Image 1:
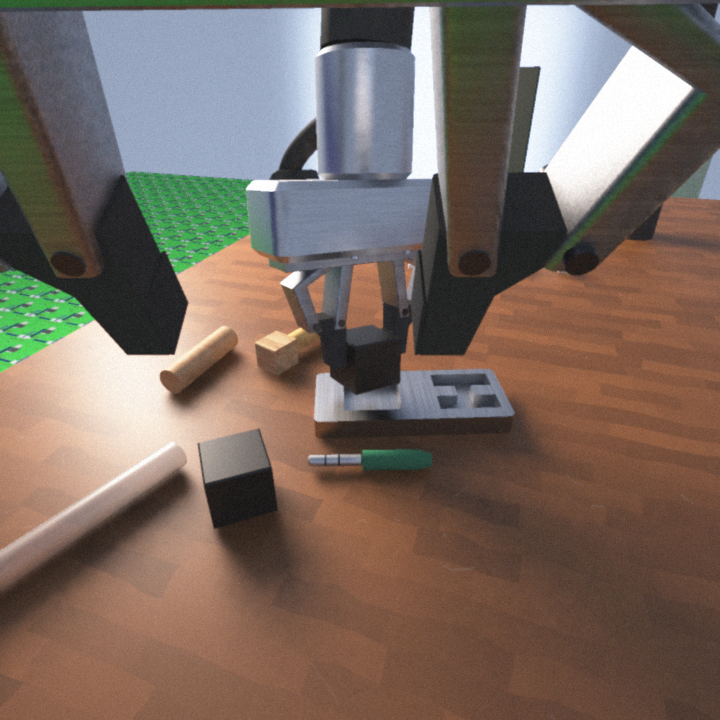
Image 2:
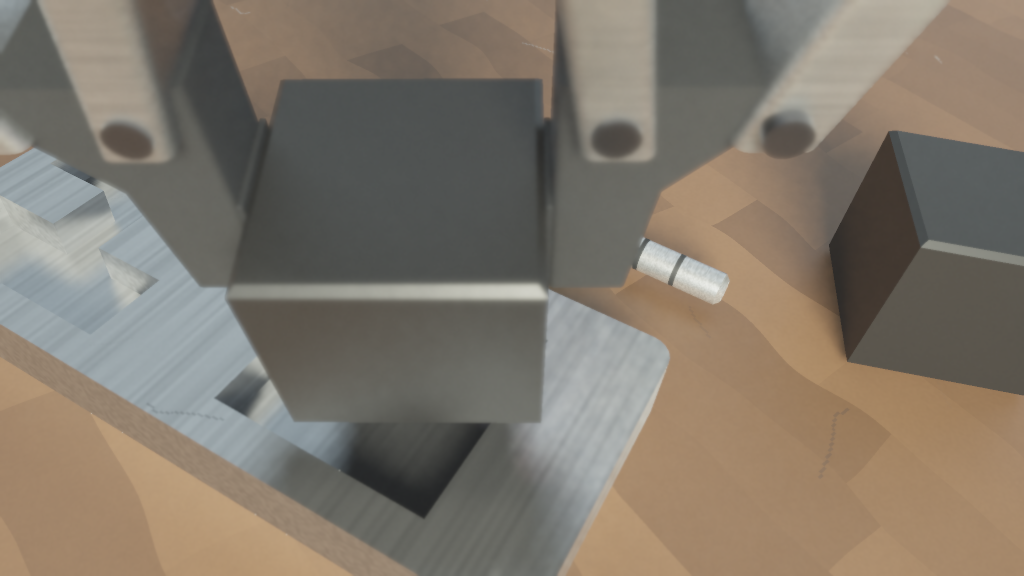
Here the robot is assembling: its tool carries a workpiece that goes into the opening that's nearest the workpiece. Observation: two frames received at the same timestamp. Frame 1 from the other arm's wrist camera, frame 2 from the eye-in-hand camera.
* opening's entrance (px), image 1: (371, 392)
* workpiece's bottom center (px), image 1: (364, 381)
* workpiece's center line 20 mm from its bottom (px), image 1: (364, 351)
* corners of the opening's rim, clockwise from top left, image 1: (343, 378), (396, 376), (402, 408), (344, 410)
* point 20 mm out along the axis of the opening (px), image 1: (371, 366)
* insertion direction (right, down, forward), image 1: [0.01, 0.86, 0.52]
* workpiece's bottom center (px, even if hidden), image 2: (426, 321)
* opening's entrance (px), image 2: (389, 367)
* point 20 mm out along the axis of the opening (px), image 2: (385, 275)
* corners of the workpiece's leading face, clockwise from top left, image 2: (335, 237), (531, 237), (533, 419), (304, 418)
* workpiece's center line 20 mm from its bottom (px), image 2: (410, 233)
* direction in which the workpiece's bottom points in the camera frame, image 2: [0.01, 0.57, 0.82]
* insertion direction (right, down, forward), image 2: [-0.08, 0.69, 0.72]
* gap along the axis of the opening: 11 mm
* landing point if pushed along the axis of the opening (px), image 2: (425, 368)
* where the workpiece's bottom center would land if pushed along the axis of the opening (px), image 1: (364, 395)

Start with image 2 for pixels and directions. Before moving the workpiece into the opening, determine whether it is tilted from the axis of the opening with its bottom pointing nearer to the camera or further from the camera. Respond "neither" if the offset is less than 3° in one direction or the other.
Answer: further

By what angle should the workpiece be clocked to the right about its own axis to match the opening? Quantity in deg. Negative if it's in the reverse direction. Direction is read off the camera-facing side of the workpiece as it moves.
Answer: -29

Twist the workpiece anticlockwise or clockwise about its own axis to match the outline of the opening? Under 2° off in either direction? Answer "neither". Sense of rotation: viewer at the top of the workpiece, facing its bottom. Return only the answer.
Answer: clockwise
